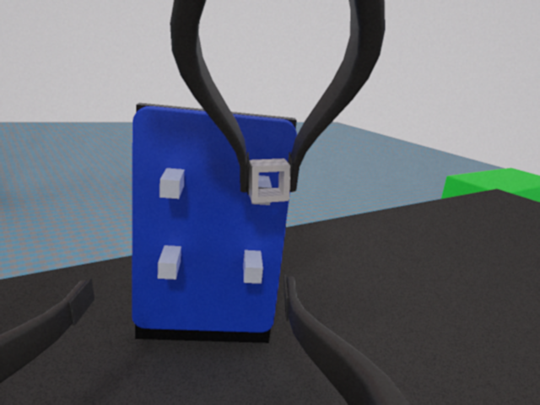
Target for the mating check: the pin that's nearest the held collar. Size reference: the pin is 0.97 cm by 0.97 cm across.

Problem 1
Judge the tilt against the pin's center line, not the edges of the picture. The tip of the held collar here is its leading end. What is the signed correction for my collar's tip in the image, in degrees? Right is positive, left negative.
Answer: 7°

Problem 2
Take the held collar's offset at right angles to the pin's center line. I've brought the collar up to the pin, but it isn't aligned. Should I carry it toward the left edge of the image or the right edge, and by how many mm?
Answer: The left edge, 4.5 mm

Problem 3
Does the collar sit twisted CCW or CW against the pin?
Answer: It sits twisted 5° CCW.

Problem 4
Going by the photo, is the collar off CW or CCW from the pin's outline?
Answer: It's off 5° CCW.

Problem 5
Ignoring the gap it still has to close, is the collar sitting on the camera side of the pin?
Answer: Yes
